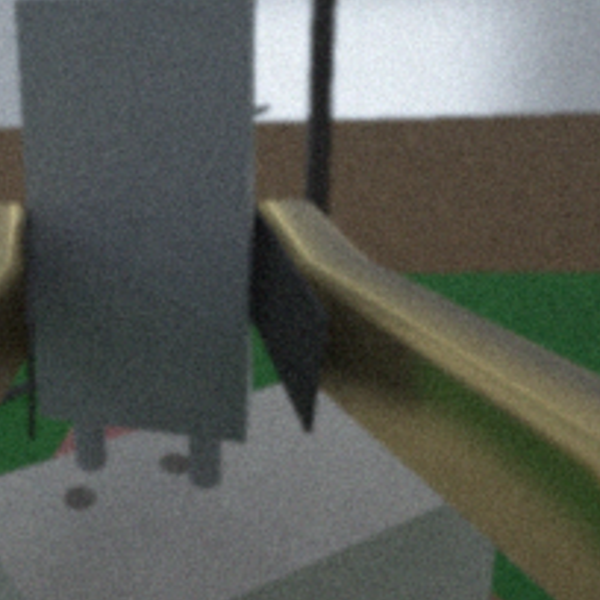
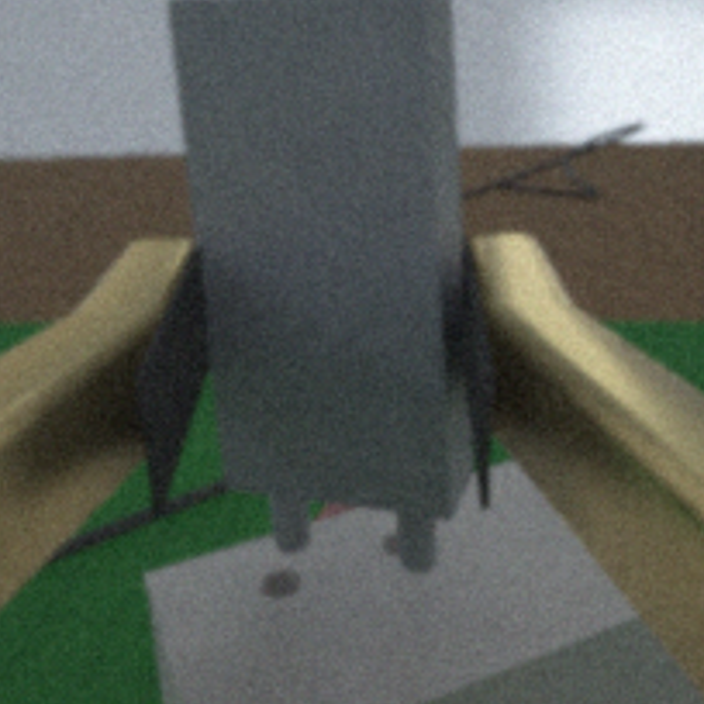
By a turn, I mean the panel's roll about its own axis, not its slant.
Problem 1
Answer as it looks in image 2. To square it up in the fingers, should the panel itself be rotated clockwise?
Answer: no

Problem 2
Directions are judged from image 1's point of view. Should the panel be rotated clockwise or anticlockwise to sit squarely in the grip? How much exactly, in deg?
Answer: anticlockwise, 19 degrees

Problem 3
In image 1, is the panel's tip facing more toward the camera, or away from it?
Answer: away
